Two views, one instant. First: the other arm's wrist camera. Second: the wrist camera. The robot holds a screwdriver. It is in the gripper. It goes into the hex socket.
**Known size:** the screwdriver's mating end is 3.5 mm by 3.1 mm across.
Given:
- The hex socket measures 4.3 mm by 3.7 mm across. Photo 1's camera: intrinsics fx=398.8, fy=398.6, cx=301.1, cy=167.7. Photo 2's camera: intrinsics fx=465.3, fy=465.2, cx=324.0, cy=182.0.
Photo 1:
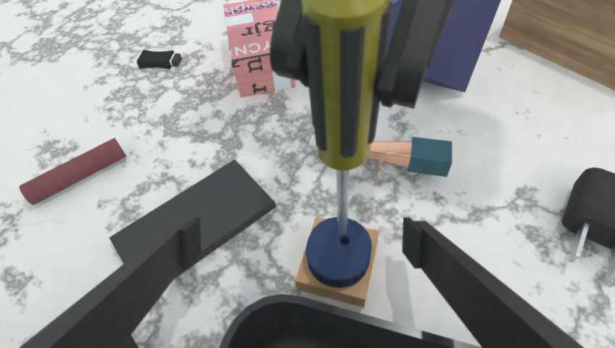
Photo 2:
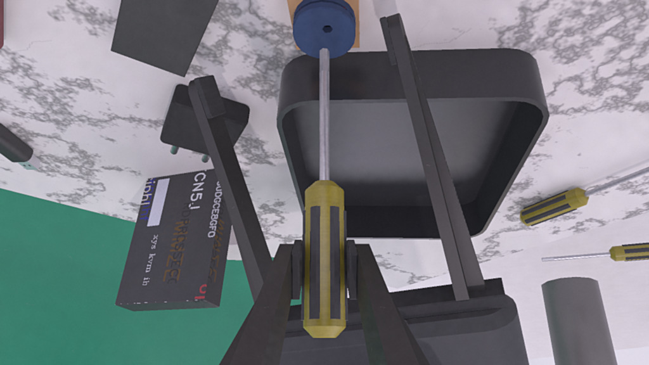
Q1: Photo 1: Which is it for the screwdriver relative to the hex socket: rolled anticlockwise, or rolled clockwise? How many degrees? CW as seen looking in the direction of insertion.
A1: Hard to tell from this view: probably between 21 deg clockwise and 7 deg anticlockwise. A closer look or another angle would help.

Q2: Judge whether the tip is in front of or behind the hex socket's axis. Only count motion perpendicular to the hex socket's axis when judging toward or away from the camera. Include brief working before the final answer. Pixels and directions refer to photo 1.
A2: Photo 1: tip at (342,229), hex socket at (344,240)
Photo 2: tip at (324,50), hex socket at (327,29)
Let g be the gap along the axis, d the offset away from photo 1's camera, and s the offset to the right in photo 1
s ≈ -1.1 mm
In photo 1 it looks 3.7 mm out along the axis: 0.46 g + 0.89 d + 0.01 s = 3.7
In photo 2 it looks 7.7 mm out along the axis: 0.69 g - 0.69 d - 0.24 s = 7.7
Solving: g = 9.9 mm, d = -0.9 mm
Answer: In front

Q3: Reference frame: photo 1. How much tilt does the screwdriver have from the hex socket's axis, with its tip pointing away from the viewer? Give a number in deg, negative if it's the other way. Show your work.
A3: Tip at (342,229)
50 mm back along its center line: (343,160)
If it were straight, that would be at (343,137)
The difference has a component of 22.1 px toward the viewer
At about 2.91 px/mm, that's 22.1 / 2.91 = 7.6 mm
Its tail end leans asin(7.6 / 50) = 9° that way, so its tip points away from the viewer
Answer: 9

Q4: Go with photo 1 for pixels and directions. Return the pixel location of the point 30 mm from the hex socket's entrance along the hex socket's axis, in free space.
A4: (346,197)

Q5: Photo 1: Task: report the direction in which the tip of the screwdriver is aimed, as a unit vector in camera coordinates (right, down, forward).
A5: [0.08, 0.49, 0.87]

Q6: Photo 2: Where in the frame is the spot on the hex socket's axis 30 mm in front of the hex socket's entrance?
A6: (324,89)

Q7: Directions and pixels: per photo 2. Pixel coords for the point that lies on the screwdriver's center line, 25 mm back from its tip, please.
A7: (324,108)

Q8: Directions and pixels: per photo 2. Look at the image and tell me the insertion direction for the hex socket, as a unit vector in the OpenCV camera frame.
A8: [0.04, -0.88, 0.48]

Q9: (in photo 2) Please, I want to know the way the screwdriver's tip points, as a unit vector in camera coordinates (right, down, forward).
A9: [0.00, -0.94, 0.34]

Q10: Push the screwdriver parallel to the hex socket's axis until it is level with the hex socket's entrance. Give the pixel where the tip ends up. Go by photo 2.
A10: (325,31)

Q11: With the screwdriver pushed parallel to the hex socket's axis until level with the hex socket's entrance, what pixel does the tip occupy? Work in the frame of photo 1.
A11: (341,242)

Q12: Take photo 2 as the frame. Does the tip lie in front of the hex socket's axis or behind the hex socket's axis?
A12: Behind
